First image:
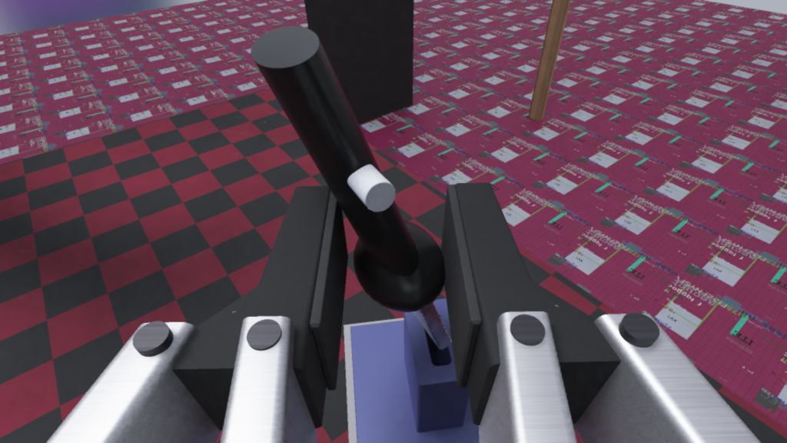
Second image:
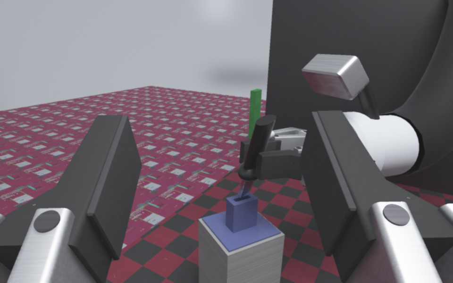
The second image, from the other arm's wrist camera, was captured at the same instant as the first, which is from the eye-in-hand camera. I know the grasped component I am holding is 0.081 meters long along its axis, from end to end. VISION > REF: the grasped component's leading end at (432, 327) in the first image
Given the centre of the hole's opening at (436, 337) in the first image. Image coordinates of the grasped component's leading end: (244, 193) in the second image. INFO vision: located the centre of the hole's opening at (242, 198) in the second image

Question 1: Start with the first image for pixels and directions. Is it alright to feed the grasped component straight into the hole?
Not yet. Tilt the grasped component's back end 18 deg to the right and 5 deg away from the viewer, pivoting on its bottom. Roll it 20 deg clockwise, as seen from its back end. Shift the grasped component 1 mm to the right and 1 mm away from the viewer. Then push it straight in.
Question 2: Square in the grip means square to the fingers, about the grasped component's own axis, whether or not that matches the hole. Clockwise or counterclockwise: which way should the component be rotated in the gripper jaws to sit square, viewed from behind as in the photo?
Clockwise
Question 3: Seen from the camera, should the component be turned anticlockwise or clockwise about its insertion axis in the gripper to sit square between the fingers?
Clockwise
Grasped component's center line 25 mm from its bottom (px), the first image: (403, 272)
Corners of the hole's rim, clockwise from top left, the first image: (421, 314), (439, 312), (452, 364), (432, 366)
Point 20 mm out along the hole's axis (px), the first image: (439, 293)
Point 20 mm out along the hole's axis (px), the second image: (243, 179)
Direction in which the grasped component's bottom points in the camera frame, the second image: [-0.17, 0.80, 0.57]
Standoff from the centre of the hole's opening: 6 mm
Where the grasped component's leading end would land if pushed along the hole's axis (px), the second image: (243, 199)
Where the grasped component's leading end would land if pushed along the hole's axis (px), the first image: (431, 340)
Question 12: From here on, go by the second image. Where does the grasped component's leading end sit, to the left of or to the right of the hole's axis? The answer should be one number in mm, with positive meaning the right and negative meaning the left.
1
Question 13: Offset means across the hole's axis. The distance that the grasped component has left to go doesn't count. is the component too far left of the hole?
no
